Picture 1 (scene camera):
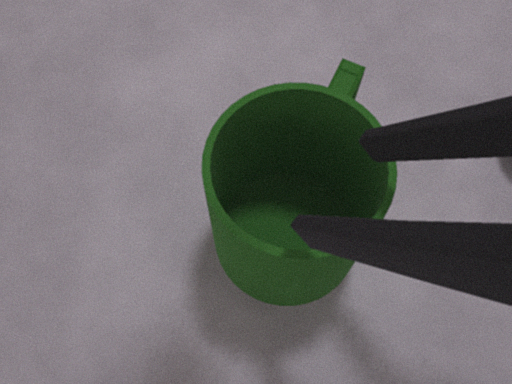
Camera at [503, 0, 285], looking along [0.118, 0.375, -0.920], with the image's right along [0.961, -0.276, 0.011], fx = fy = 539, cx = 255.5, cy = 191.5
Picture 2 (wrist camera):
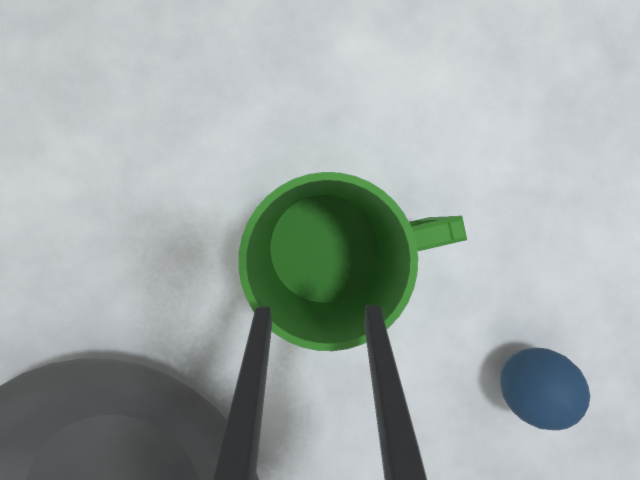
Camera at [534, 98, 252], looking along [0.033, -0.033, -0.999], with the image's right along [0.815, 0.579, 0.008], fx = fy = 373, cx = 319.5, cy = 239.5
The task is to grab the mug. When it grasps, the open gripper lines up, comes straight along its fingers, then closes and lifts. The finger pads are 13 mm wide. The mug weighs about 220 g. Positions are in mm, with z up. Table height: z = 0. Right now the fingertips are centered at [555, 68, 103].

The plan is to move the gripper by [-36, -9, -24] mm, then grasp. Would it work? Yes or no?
Yes

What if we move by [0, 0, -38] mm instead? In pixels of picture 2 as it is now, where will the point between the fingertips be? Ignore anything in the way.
[317, 296]

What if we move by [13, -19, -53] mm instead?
[316, 332]

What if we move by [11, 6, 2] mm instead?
[349, 320]
